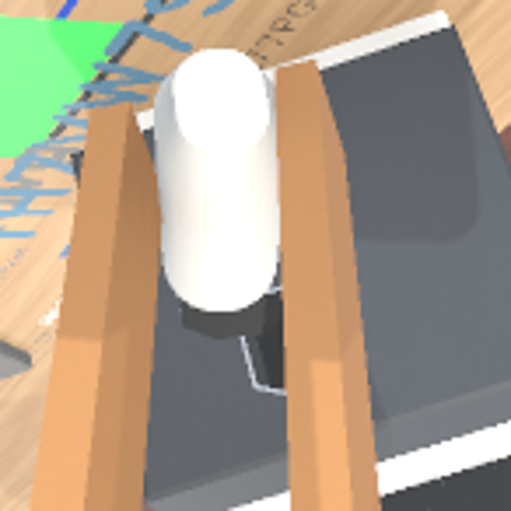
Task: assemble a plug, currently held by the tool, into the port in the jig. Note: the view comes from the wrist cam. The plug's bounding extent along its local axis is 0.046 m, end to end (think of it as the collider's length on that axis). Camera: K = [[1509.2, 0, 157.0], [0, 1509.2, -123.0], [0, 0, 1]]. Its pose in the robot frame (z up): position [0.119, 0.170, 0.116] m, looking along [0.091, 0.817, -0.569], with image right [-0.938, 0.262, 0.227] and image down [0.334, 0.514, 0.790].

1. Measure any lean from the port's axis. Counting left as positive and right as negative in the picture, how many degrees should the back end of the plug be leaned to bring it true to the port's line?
14°
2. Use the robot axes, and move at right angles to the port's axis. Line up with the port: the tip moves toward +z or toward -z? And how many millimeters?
3 mm -z
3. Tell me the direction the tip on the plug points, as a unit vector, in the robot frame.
[0.26, 0.97, 0.03]
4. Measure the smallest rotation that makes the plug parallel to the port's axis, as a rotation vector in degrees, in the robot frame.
[-2, 0, 15]
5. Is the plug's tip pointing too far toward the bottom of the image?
Yes
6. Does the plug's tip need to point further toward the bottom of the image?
No
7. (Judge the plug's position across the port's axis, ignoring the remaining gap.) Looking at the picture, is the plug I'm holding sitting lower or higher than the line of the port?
lower
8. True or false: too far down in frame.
True
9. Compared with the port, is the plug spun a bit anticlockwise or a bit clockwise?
clockwise
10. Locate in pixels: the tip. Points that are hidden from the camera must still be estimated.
(216, 286)
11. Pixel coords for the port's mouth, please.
(281, 340)
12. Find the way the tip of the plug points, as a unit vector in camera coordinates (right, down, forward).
[0.02, 0.61, 0.79]
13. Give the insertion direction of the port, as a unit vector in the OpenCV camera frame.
[0.26, 0.51, 0.82]
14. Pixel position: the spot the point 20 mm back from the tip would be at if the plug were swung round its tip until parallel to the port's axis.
(174, 232)
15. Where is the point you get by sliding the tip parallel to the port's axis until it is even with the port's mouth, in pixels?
(276, 361)
